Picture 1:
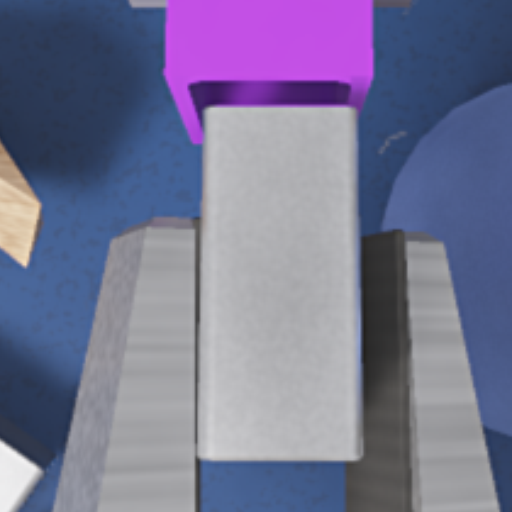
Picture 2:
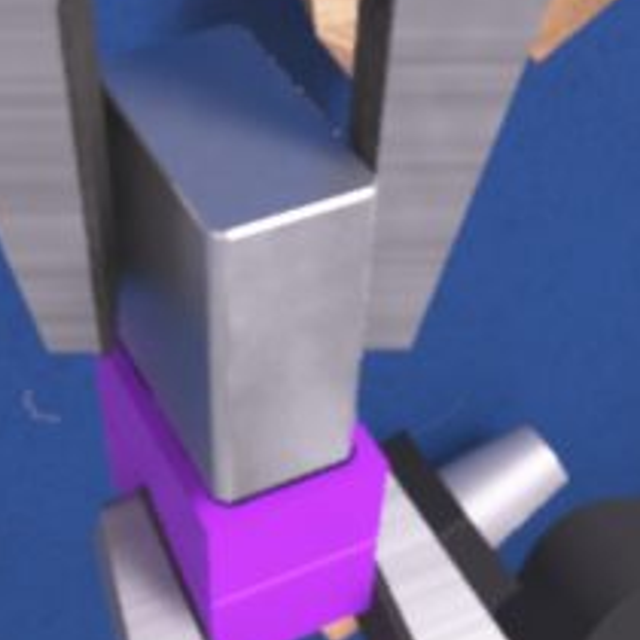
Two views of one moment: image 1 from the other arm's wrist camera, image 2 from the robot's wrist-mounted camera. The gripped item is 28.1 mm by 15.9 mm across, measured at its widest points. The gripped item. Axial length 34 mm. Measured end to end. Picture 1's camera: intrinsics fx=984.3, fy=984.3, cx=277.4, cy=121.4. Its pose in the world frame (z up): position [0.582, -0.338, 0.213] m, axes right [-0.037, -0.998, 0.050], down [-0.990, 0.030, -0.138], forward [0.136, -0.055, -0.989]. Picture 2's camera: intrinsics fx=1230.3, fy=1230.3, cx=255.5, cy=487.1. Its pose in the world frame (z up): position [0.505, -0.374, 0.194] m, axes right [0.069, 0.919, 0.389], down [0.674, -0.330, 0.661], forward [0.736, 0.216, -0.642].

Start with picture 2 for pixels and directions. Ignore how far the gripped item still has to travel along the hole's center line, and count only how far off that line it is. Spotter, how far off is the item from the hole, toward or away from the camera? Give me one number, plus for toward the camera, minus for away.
+2.4 mm
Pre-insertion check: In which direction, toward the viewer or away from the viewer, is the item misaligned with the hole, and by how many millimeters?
Toward the viewer, 2.4 mm
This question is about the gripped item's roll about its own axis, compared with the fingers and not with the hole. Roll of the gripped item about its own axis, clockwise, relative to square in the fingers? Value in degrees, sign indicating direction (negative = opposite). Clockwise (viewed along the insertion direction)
-25
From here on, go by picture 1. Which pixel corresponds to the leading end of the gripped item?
(280, 134)
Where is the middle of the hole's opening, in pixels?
(270, 114)
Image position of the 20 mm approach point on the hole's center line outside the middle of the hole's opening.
(269, 285)
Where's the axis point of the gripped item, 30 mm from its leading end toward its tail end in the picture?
(279, 404)
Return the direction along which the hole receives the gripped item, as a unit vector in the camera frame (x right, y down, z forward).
[0.00, -0.97, 0.23]
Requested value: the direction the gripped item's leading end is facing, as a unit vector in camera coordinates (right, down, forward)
[0.00, -0.97, 0.23]
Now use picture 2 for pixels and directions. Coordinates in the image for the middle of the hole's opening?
(232, 392)
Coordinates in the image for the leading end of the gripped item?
(231, 390)
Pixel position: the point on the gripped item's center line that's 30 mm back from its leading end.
(228, 161)
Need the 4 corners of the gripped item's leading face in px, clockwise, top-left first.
(115, 330), (241, 290), (357, 455), (219, 507)
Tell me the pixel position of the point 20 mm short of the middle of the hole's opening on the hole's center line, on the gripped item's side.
(230, 254)
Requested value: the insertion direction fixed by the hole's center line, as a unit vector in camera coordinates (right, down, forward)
[0.00, 0.62, 0.78]
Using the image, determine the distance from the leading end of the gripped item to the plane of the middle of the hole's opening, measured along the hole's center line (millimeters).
2.9 mm
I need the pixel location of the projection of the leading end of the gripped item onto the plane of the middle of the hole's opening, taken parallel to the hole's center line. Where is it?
(231, 408)
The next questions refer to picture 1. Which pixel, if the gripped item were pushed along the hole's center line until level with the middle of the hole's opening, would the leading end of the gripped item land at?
(280, 109)
